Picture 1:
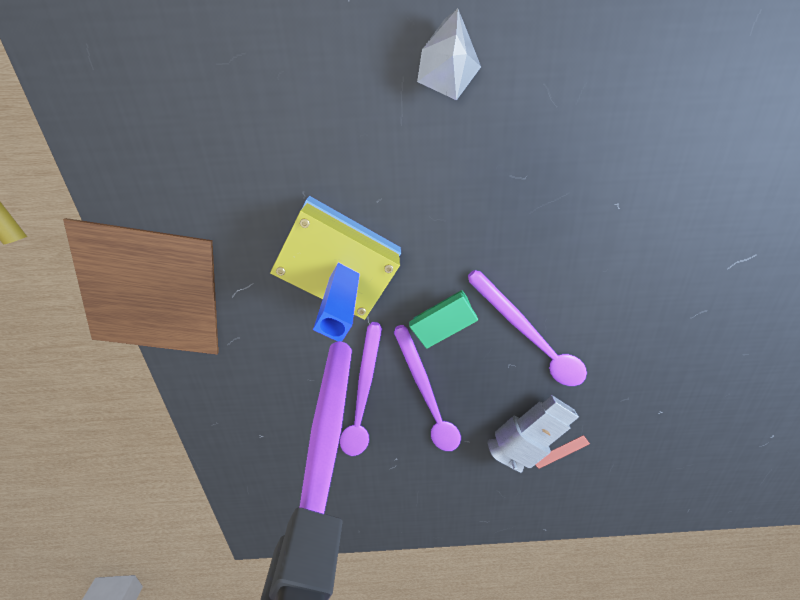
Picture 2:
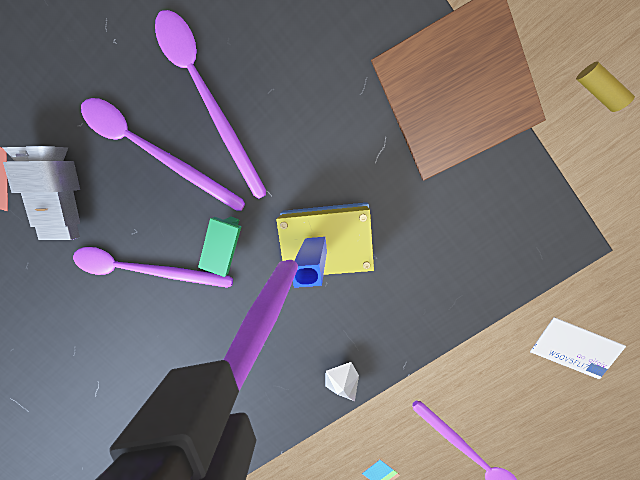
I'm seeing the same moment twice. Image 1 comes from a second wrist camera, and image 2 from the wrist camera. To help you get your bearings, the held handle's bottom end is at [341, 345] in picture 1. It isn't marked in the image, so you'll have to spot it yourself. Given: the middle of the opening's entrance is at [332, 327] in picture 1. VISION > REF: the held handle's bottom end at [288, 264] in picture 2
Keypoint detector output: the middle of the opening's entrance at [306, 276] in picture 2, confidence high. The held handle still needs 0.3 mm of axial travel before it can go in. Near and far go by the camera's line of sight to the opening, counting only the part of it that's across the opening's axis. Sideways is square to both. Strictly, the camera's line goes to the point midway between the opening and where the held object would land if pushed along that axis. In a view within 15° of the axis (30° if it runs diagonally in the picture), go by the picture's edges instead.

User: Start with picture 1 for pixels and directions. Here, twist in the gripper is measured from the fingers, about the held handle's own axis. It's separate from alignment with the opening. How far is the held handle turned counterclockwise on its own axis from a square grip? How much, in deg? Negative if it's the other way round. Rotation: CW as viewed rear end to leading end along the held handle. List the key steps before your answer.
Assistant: Across its leading end, its midline runs from [335, 343] to [347, 347]
Square in the fingers, that would run from [335, 343] to [347, 347]
So it's rolled about 0°
=> 0

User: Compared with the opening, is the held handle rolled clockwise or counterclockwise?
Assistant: counterclockwise

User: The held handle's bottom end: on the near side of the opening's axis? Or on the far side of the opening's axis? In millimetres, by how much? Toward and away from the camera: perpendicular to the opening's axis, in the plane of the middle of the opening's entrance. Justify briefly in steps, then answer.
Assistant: Picture 1: leading end at [341, 345], opening at [332, 327]
Picture 2: leading end at [288, 264], opening at [306, 276]
Let g be the gap along the axis, d the offset away from picture 1's camera, and s the offset to the right in picture 1
s ≈ 6.4 mm
In picture 1 it looks 8.5 mm out along the axis: 0.54 g + 0.84 d - 0.02 s = 8.5
In picture 2 it looks -3.2 mm out along the axis: 0.38 g - 0.71 d + 0.6 s = -3.2
Solving: g = 0.3 mm, d = 10.1 mm
=> 10.1 mm to the far side

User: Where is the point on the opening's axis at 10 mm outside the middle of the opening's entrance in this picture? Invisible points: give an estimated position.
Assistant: [330, 338]

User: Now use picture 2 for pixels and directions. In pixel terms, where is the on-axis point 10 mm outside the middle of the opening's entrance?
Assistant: [304, 283]

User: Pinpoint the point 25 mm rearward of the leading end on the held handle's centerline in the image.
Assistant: [279, 282]

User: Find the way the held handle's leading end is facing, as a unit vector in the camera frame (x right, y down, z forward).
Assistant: [0.07, -0.25, 0.96]

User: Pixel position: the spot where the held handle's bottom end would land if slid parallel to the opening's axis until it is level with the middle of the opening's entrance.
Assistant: [288, 264]

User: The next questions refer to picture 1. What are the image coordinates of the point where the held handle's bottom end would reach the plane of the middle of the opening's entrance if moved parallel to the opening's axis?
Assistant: [341, 345]
